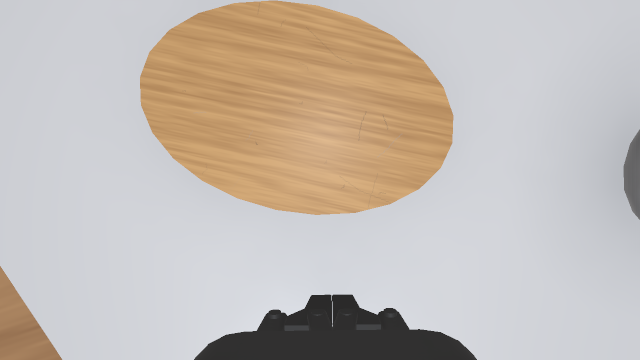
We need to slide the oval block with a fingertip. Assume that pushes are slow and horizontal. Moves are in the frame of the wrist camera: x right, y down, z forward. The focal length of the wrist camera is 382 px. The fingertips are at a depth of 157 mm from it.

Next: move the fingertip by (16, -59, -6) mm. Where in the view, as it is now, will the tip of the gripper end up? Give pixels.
(371, 166)

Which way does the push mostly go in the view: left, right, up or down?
up

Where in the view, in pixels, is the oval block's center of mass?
(298, 112)

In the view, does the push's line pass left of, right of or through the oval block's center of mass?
Right of it

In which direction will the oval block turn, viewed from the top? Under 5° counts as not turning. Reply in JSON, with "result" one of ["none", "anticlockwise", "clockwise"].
{"result": "anticlockwise"}
